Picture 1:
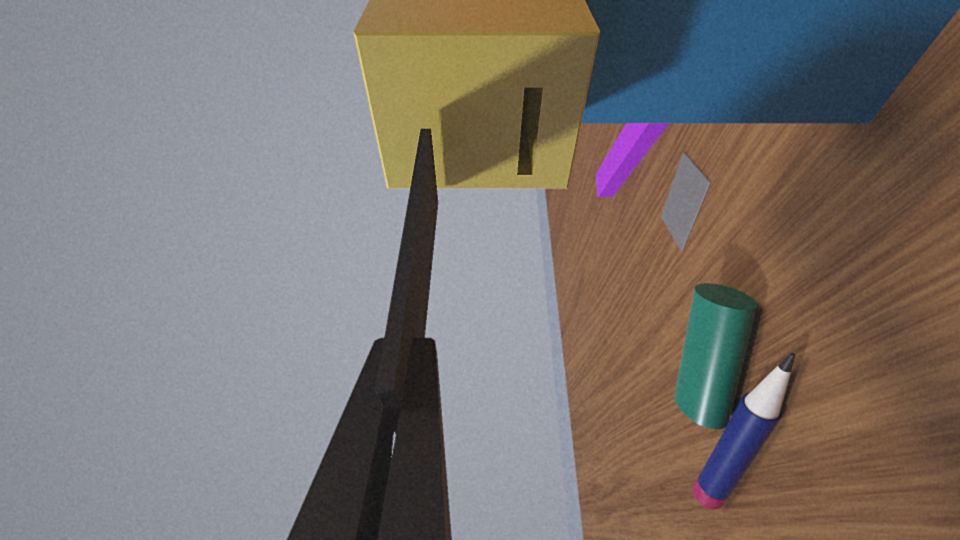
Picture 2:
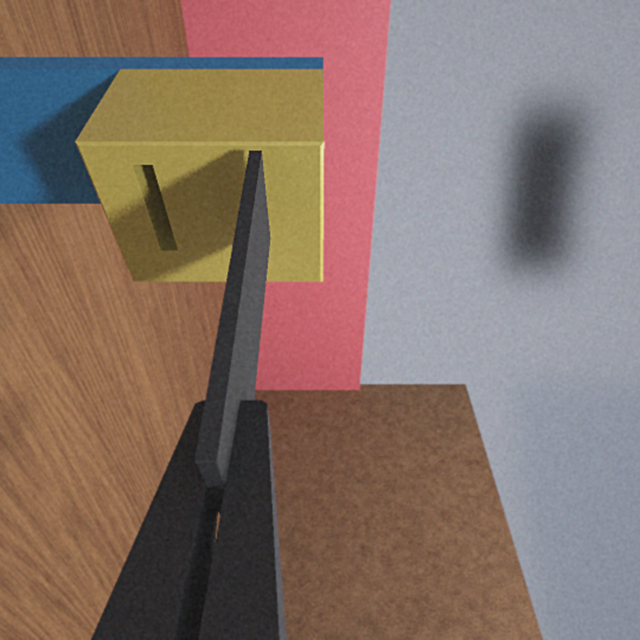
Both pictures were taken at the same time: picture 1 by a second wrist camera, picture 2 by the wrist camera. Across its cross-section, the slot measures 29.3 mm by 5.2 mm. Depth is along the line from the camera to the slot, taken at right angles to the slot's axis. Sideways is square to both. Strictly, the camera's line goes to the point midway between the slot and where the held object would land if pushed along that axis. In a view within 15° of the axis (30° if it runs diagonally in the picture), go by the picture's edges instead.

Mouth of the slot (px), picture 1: (528, 135)
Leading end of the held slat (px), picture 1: (430, 168)
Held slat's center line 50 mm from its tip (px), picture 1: (413, 298)
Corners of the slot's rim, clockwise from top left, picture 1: (524, 87), (543, 87), (532, 175), (517, 175)
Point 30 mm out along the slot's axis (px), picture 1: (538, 199)
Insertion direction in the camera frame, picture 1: [0.00, -0.76, 0.65]
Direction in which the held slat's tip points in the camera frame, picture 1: [0.00, -0.76, 0.65]
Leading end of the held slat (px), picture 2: (260, 197)
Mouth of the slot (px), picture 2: (157, 211)
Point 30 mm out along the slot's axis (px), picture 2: (130, 288)
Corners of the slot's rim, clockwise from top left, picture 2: (132, 164), (152, 164), (178, 250), (161, 250)
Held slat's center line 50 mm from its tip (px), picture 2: (240, 351)
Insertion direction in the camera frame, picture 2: [0.00, -0.76, 0.65]
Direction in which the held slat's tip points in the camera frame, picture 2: [0.00, -0.76, 0.65]
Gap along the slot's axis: 5.1 mm
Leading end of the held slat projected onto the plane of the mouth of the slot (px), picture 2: (262, 186)
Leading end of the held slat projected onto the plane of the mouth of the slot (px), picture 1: (431, 158)
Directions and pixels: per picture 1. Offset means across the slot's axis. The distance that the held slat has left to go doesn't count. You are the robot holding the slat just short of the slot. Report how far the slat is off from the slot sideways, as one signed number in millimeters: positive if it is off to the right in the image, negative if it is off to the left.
-30.2 mm
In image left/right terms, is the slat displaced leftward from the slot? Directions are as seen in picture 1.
Yes
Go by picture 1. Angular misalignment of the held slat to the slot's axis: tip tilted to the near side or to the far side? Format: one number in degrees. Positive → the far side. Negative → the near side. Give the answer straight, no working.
0
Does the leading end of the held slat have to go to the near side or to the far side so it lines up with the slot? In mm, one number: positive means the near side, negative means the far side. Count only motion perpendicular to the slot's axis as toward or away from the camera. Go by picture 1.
+8.4
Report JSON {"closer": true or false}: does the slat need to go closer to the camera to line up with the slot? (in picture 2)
{"closer": false}
